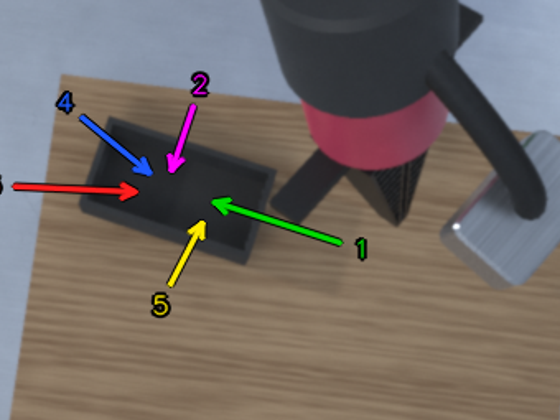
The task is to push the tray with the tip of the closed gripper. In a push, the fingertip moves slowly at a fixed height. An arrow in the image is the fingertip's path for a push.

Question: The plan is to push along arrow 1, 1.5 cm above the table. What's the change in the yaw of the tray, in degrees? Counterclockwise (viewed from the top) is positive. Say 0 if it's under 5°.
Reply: 0
